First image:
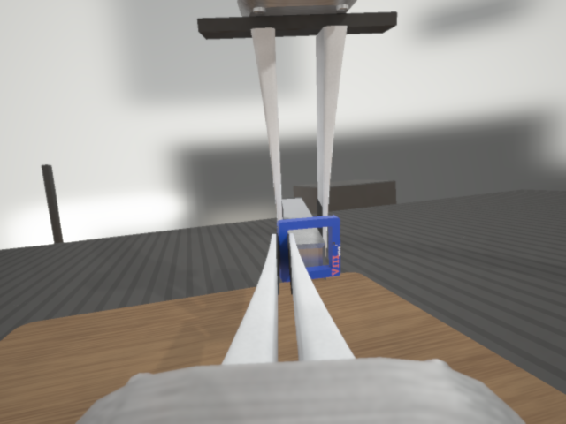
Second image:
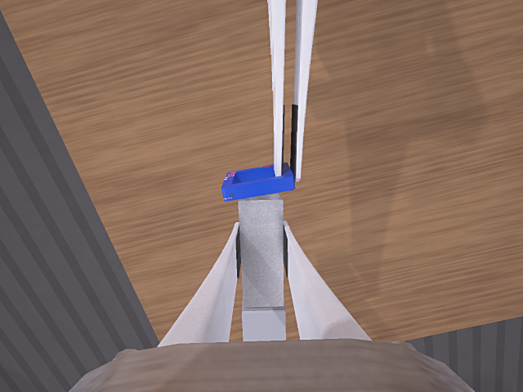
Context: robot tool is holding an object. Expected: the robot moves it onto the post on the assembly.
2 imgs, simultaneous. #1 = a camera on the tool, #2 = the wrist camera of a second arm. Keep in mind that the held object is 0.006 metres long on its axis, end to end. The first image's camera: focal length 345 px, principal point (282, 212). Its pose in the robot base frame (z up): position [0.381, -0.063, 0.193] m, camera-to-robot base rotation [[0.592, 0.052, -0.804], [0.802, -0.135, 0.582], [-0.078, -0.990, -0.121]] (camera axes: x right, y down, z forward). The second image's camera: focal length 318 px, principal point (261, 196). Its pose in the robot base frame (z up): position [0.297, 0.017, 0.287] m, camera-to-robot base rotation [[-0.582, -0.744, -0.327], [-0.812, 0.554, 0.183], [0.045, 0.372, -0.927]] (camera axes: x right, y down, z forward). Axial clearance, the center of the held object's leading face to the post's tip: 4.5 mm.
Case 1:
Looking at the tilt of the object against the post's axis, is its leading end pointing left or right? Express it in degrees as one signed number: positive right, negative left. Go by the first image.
-8
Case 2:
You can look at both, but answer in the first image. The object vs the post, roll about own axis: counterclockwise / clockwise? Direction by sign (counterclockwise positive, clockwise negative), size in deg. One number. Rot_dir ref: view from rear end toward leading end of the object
0
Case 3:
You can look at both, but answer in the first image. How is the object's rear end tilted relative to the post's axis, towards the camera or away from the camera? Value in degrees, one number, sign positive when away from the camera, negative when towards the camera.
3
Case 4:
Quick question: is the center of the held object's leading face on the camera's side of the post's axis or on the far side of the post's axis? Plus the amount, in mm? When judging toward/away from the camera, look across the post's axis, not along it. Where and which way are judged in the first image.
10.1 mm to the camera's side
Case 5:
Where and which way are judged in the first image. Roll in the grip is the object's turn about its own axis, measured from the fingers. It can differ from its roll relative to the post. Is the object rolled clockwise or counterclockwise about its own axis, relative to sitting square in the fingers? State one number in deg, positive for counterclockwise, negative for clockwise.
0
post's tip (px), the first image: (306, 264)
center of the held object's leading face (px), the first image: (307, 246)
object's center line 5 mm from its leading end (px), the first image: (310, 249)
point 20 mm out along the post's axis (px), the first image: (311, 279)
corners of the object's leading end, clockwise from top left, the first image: (276, 219), (335, 214), (336, 271), (279, 278)
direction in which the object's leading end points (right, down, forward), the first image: [-0.19, -0.19, 0.96]
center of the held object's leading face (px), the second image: (259, 186)
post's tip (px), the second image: (260, 189)
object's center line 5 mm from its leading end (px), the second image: (257, 175)
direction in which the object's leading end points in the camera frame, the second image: [0.17, 0.94, 0.29]
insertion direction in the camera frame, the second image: [0.03, 0.95, 0.30]
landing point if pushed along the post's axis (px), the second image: (259, 196)
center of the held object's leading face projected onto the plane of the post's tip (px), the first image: (306, 243)
